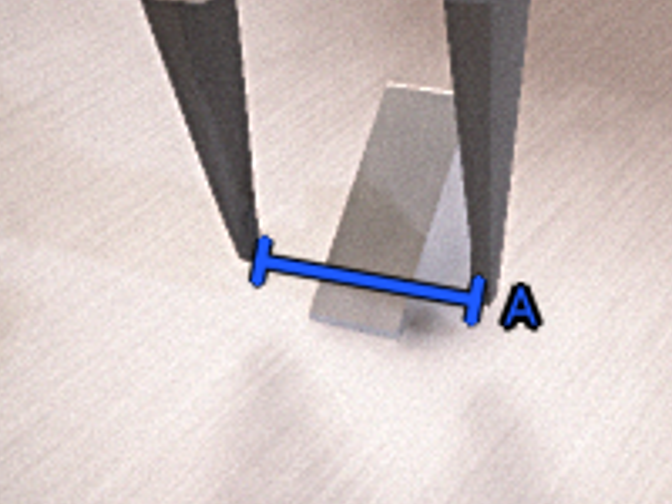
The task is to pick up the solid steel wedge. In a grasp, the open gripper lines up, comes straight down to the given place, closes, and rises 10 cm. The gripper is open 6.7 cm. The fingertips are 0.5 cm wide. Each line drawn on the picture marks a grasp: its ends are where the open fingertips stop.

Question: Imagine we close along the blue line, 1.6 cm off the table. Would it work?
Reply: No
